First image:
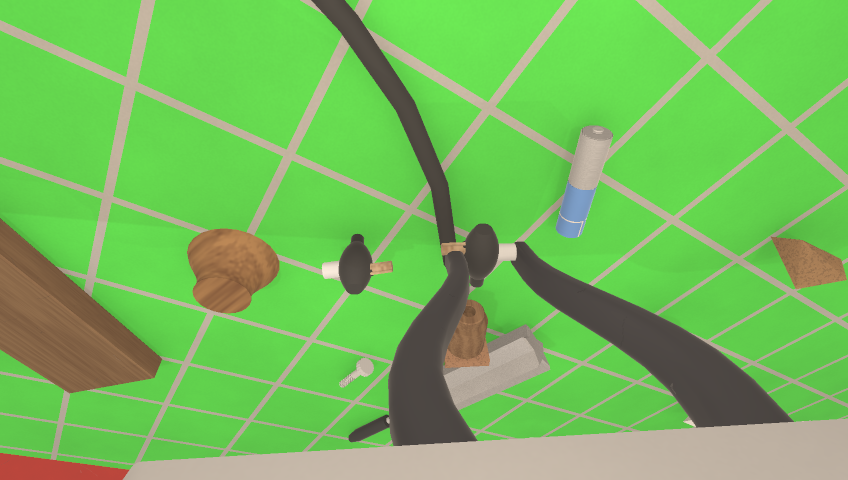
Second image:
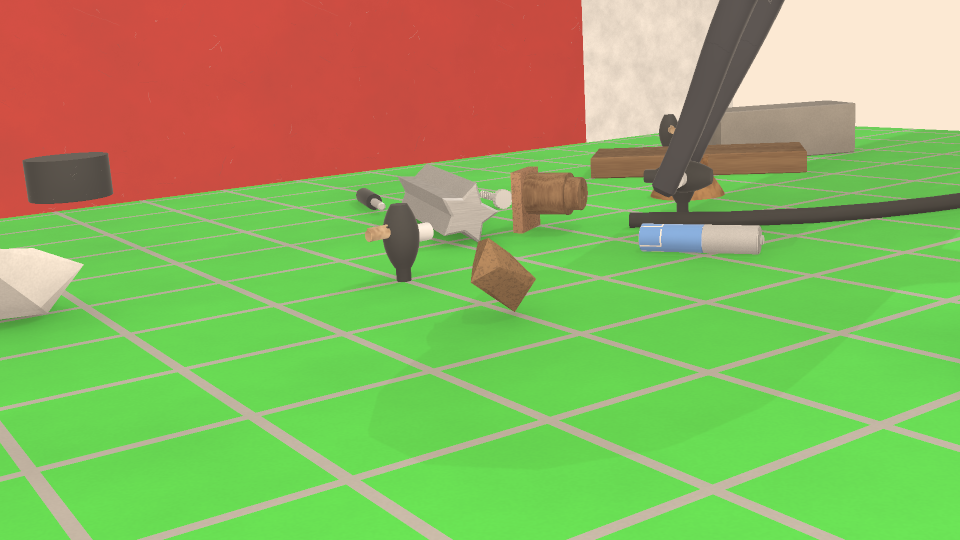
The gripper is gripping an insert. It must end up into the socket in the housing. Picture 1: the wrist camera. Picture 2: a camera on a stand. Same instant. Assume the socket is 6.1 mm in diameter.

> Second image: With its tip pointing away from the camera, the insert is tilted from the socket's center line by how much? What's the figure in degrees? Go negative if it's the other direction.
0
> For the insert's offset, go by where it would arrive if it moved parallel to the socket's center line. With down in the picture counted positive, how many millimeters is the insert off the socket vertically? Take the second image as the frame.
-7 mm
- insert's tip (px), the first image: [476, 282]
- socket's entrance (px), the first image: [468, 311]
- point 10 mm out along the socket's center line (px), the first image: [470, 296]
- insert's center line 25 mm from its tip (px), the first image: [483, 234]
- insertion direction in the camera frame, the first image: [-0.01, 0.73, 0.68]
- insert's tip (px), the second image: [645, 176]
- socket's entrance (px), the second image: [582, 193]
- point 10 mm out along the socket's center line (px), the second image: [605, 193]
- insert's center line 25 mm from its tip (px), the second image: [705, 176]
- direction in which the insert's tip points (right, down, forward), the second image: [-0.91, -0.04, 0.41]
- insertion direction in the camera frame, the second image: [-0.91, -0.04, 0.41]
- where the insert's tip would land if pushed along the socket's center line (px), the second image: [582, 176]
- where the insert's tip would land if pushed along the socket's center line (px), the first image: [470, 325]
